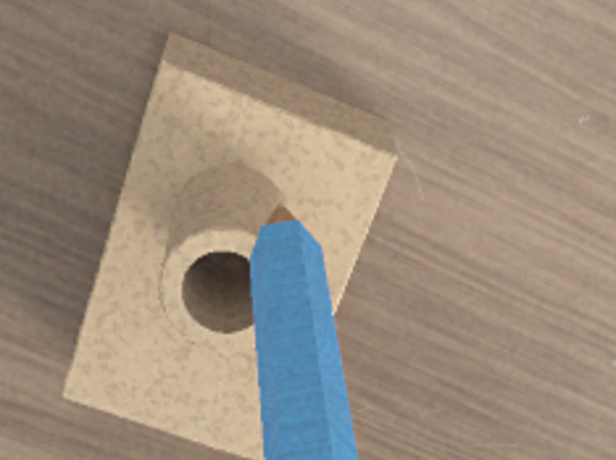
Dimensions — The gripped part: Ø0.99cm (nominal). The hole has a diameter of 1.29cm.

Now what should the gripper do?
Tilt the gripped part's tail end 4 degrees left and 4 degrees to the near side, pivoting on its leading end. Move the gripped part 7.0 mm left and 14.5 mm to the far side. Then slide it straight in.
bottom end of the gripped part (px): (280, 206)
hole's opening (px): (224, 292)
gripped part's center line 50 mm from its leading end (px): (300, 372)
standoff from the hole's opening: 2.3 mm
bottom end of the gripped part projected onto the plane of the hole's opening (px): (280, 201)
